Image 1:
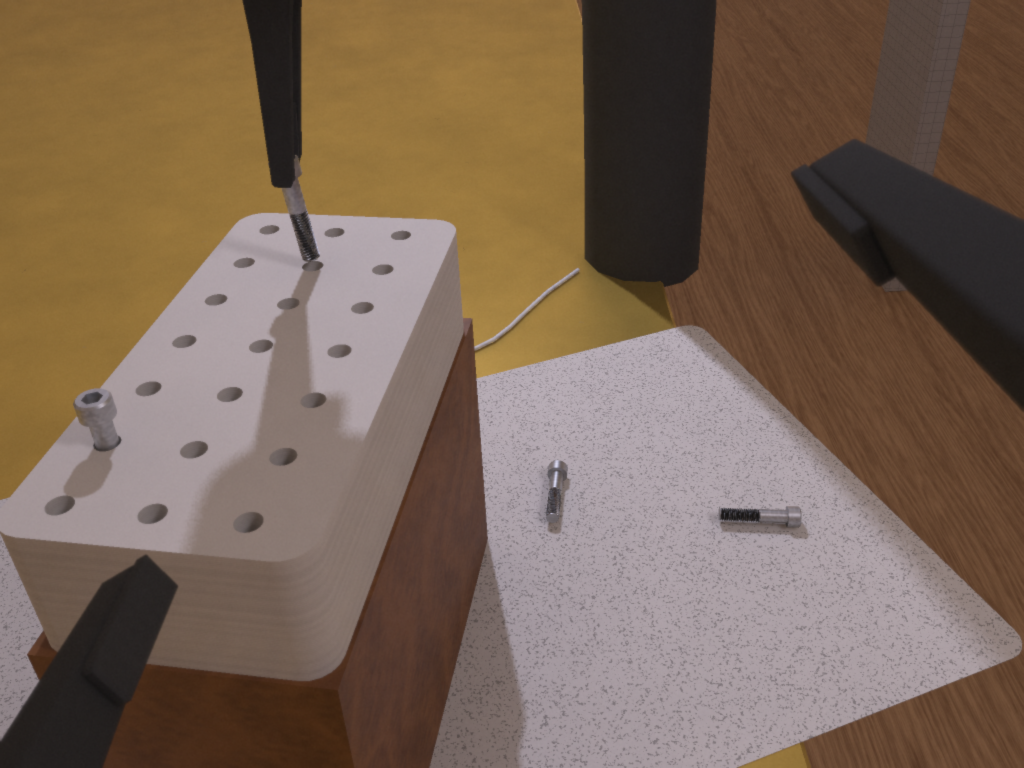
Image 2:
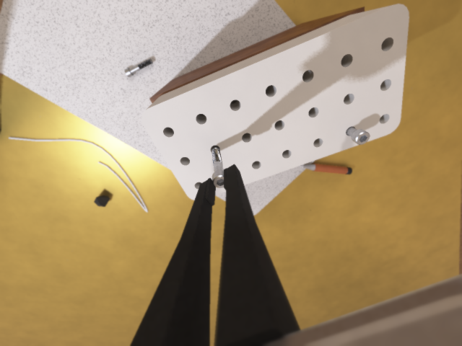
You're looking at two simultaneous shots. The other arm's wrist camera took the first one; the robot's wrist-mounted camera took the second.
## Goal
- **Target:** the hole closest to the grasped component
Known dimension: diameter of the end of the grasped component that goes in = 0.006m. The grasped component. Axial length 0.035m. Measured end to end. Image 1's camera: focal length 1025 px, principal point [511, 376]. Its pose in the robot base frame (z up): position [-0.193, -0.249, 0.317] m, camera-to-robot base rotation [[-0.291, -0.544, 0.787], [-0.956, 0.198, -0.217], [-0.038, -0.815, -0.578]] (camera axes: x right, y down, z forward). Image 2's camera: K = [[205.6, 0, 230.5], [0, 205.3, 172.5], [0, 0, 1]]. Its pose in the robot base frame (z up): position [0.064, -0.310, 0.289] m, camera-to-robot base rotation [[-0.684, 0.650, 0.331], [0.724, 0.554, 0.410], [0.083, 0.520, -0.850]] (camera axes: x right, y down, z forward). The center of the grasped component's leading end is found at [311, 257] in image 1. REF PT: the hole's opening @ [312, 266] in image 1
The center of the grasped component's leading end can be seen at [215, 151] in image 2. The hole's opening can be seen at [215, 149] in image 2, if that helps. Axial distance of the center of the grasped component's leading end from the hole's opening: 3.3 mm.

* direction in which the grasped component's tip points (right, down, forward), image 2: [-0.14, -0.59, 0.80]
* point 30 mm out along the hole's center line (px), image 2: [216, 171]
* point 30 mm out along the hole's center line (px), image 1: [298, 181]
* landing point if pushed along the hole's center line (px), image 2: [215, 149]
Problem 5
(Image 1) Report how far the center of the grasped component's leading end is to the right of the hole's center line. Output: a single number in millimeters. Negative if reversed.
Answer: 0.0
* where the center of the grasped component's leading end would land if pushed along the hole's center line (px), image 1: [312, 266]
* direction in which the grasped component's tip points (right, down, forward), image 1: [0.14, 0.80, 0.58]
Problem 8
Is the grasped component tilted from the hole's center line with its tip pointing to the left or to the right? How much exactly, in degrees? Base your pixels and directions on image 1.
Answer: right, 6°
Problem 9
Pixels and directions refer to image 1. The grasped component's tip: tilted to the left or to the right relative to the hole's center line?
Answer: right
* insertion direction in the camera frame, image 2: [-0.08, -0.52, 0.85]
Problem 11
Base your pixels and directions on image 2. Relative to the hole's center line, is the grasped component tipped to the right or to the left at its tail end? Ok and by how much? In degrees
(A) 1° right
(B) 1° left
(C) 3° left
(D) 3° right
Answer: D
